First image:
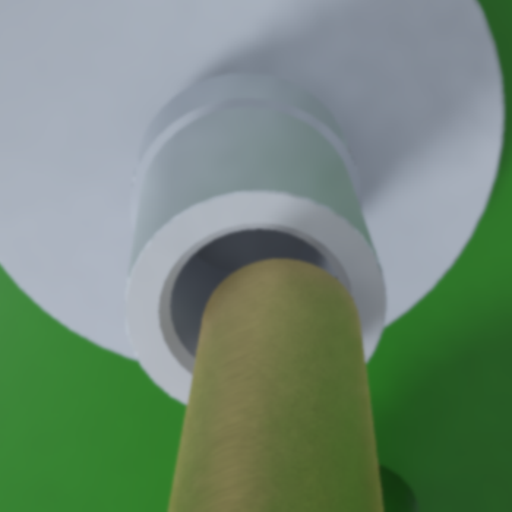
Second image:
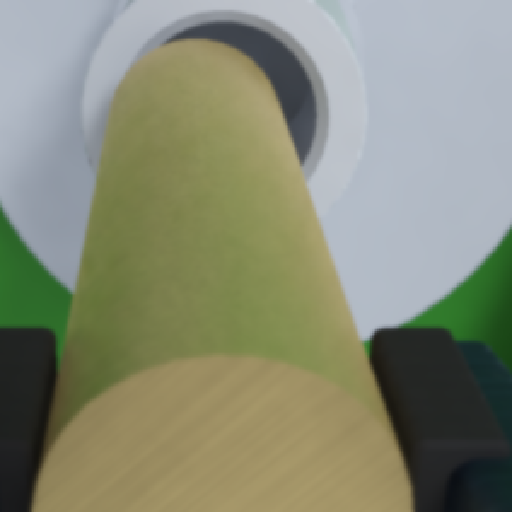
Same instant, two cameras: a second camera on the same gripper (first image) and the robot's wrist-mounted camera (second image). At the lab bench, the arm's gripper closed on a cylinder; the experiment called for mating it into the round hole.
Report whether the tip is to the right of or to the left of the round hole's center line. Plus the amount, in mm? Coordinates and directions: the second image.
Left, 4.2 mm
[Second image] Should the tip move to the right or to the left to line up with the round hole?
Right
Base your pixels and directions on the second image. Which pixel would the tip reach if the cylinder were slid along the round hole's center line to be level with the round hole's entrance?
[196, 121]
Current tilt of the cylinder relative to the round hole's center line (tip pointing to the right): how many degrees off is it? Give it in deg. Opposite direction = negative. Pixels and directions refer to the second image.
-5
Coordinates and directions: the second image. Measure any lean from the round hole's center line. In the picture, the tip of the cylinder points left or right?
left
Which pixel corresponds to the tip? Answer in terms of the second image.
[194, 128]
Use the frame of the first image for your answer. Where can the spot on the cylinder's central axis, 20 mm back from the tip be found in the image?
[279, 394]
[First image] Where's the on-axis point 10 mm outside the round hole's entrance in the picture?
[259, 341]
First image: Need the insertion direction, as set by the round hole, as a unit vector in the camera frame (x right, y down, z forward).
[-0.08, -0.37, 0.93]
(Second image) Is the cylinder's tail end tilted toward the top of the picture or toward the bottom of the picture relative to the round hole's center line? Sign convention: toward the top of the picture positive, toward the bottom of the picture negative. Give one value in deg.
0
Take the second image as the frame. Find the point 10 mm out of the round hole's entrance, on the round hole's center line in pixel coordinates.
[218, 136]
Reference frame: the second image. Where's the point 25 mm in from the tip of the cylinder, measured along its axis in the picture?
[197, 172]
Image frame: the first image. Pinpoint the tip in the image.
[281, 330]
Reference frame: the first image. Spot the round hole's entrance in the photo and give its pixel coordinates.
[257, 311]
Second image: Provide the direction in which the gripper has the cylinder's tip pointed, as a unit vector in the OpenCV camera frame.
[0.00, -0.46, 0.89]
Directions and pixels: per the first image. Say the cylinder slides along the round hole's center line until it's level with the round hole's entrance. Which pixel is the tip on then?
[279, 316]
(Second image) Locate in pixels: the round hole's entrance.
[222, 121]
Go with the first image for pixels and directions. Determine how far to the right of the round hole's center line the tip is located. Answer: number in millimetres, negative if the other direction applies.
+3.9
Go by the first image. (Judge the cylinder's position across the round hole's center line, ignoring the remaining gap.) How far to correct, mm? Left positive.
3.9 mm
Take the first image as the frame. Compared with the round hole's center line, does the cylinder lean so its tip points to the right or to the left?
Right
